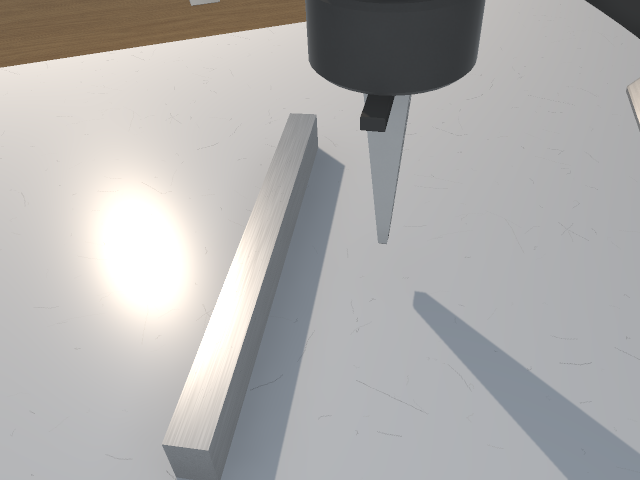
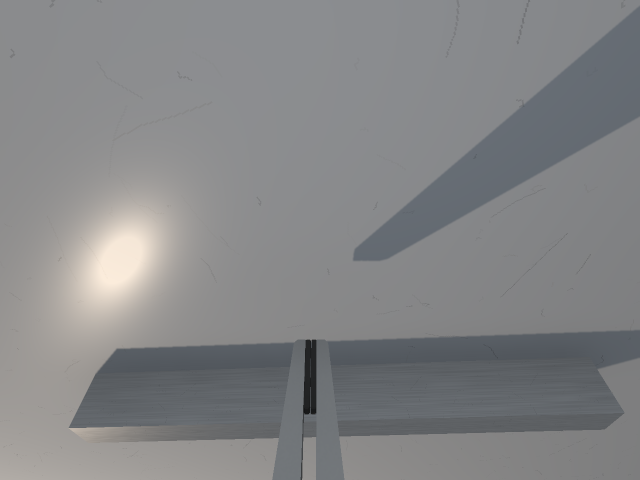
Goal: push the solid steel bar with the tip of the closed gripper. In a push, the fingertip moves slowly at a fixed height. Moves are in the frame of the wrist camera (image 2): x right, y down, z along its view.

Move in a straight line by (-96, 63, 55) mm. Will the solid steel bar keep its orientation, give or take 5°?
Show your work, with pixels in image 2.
The push goes from (311, 342) to (131, 431).
In image 2, it goes mostly left.
The center of mass is at (337, 400). Projected to the push's height, it's at (338, 417).
The push's line passes above the center of mass.
Pushing left, above the center of mass, turns it counterclockwise.
Answer: No.
